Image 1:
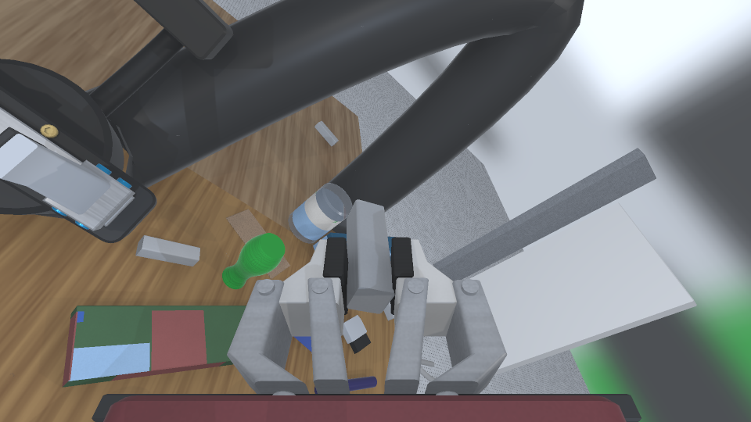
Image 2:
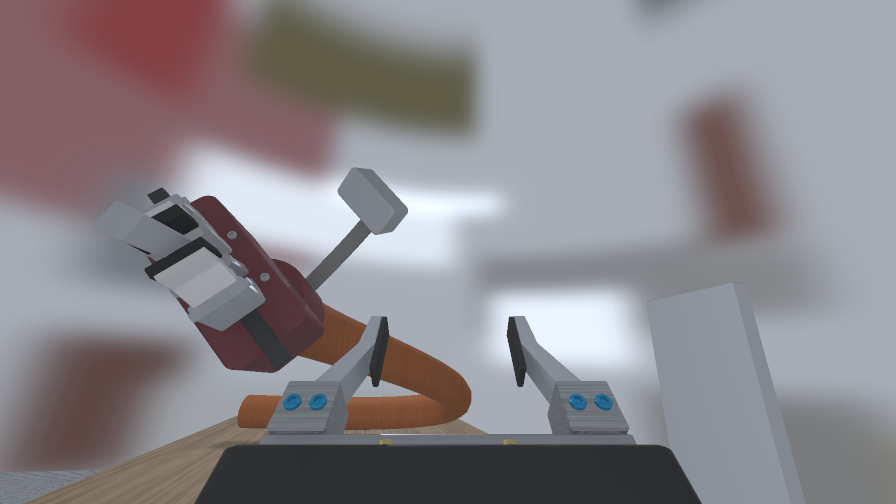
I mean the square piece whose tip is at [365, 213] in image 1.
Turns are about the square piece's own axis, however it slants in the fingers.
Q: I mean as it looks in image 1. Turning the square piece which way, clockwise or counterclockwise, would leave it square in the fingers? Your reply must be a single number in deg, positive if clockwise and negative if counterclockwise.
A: -22
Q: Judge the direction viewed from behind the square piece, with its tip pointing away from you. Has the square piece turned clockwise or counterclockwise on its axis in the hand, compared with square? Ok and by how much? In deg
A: 22 deg clockwise
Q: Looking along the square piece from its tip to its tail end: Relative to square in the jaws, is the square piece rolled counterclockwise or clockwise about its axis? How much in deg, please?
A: 22 deg counterclockwise
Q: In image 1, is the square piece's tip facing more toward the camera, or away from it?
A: away
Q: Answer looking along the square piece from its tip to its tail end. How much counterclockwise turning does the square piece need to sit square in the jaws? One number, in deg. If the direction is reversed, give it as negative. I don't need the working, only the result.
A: -22
